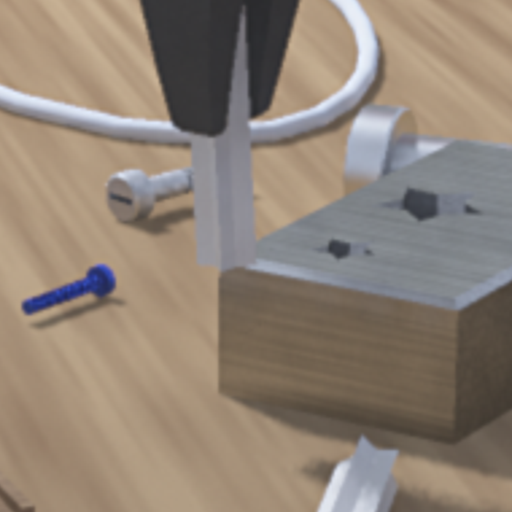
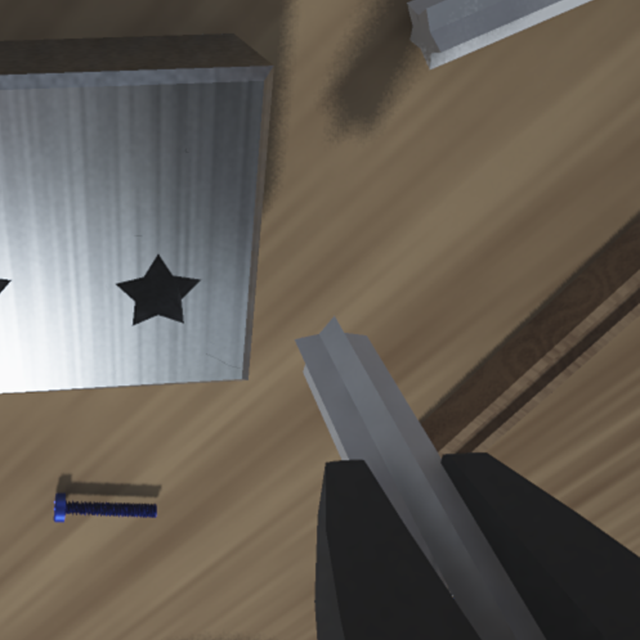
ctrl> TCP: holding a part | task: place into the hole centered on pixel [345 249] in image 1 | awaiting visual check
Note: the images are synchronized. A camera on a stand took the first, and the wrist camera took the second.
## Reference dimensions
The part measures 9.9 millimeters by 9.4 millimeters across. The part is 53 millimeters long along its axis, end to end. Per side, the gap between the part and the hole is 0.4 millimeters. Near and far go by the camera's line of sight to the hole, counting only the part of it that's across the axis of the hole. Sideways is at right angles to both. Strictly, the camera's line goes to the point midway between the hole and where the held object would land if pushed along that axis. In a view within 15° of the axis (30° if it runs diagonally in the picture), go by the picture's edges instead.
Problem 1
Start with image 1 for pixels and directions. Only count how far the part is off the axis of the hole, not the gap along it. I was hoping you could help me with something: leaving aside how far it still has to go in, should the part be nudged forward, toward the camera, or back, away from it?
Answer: back
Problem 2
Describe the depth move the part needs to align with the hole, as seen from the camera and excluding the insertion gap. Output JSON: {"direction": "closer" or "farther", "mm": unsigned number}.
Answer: {"direction": "farther", "mm": 15.4}
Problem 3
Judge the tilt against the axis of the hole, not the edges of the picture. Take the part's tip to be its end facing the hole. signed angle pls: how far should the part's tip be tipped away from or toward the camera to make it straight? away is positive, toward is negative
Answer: +2°
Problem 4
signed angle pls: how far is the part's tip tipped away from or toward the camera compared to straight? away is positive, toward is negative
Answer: -2°
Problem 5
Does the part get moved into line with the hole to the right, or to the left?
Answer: right
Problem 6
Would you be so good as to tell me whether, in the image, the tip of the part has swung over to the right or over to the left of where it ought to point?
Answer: It has swung 3° over to the right.
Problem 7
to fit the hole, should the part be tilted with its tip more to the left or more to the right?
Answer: left
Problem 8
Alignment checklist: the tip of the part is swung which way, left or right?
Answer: right
